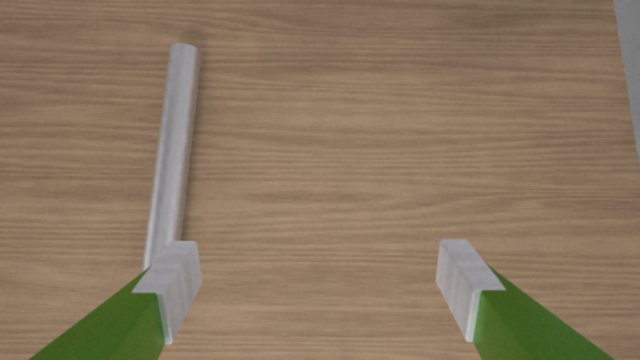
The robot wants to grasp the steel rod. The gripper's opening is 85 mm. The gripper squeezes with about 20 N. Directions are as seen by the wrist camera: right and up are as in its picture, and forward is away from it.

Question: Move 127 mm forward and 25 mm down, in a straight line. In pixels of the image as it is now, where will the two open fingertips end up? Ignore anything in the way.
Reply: [258, 257] and [379, 256]

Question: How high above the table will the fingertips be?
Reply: -1 mm

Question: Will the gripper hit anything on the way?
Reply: Yes.

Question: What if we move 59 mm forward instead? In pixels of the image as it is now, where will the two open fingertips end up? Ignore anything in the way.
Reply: [237, 237] and [401, 236]

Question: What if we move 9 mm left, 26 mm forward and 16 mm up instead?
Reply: [198, 212] and [396, 211]
